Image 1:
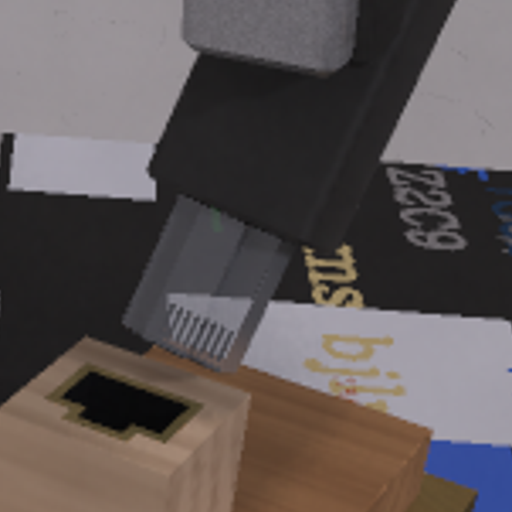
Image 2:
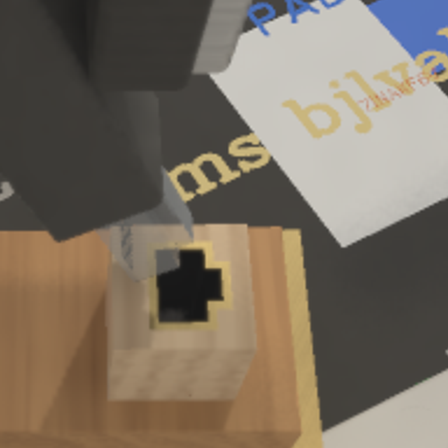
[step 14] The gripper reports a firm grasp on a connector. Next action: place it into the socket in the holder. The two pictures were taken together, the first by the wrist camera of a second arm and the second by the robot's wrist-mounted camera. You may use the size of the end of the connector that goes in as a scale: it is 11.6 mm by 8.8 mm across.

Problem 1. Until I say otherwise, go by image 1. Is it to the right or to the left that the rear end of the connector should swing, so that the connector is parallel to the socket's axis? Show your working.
Tip at (177, 350)
20 mm back along its center line: (260, 171)
If it were straight, that would be at (202, 173)
The difference has a component of 59.9 px to the right
At about 10.09 px/mm, that's 59.9 / 10.09 = 5.9 mm
Its rear end leans asin(5.9 / 20) = 17° that way, so its tip points to the left
Final answer: Left
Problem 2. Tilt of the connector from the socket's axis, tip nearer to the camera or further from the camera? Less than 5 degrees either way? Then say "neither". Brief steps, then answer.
If it were straight, the connector would be seen about 61° from end-on
It's seen about 85° from end-on
Its rear end leans 85 - 61 = 24° further from the camera, so its tip points nearer to the camera
Final answer: Nearer
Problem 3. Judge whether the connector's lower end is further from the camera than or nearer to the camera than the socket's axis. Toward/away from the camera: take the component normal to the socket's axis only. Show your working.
Image 1: tip at (177, 350), socket at (124, 402)
Image 2: tip at (155, 242), socket at (181, 285)
Let g be the gap along the axis, d the offset away from image 1's camera, and s the offset to the right in image 1
s ≈ 4.8 mm
In image 1 it looks 5.9 mm out along the axis: 0.86 g + 0.52 d - 0.01 s = 5.9
In image 2 it looks 4.9 mm out along the axis: 0.52 g - 0.51 d + 0.68 s = 4.9
Solving: g = 5.5 mm, d = 2.4 mm
Final answer: Further
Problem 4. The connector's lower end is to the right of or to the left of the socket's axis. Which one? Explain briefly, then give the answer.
Tip at (177, 350), socket at (124, 402)
Gap along the axis ≈ 5.5 mm
Pushed straight in, it lands at (171, 396)
Its miss has a component of 45.8 px to the right
Scale that way ≈ 9.55 px/mm
Offset = 45.8 / 9.55 = 4.8 mm
Final answer: Right
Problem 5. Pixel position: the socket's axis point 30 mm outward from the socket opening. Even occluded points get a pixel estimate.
(157, 135)
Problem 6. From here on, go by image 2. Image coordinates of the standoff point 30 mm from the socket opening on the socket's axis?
(214, 144)
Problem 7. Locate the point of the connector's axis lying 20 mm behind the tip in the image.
(89, 145)
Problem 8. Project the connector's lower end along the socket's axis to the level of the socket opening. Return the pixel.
(151, 264)
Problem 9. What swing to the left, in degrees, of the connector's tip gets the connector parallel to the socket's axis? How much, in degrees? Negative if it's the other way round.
29
